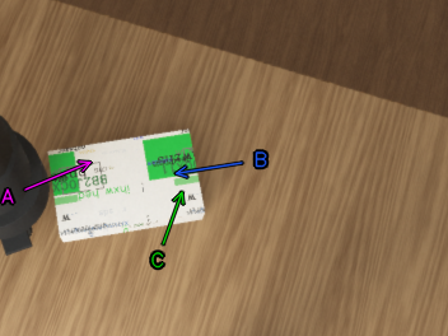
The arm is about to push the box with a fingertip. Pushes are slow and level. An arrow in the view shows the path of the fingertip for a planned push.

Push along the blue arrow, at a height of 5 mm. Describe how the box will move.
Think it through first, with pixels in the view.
The push goes from (242, 162) to (176, 173).
In the view, it goes mostly left.
The center of mass is at (126, 185).
The push's line passes through the center of mass.
Pushing left, through the center of mass, slides it with almost no turn.
Answer: It slides along with almost no turn.
